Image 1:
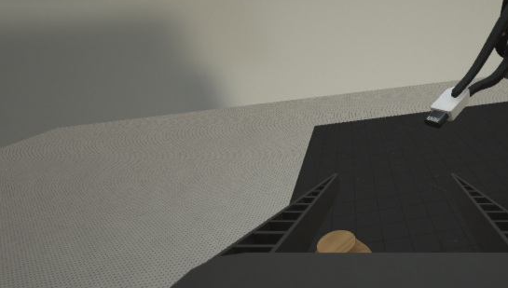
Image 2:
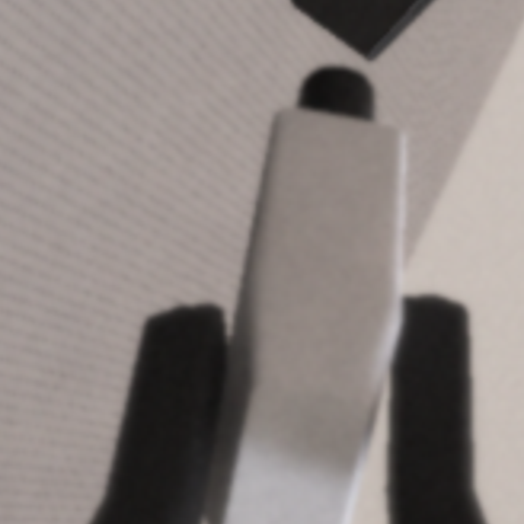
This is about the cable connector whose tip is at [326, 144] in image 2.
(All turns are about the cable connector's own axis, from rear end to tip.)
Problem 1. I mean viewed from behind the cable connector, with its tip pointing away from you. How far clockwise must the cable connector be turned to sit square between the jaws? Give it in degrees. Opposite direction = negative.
-14.9
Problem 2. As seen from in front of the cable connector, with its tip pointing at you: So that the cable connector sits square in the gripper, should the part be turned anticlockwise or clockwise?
Clockwise
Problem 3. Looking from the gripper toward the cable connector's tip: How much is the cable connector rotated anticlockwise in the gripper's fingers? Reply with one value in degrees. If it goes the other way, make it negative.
-14.9
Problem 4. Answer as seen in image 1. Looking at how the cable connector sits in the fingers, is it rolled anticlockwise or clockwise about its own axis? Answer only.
Anticlockwise
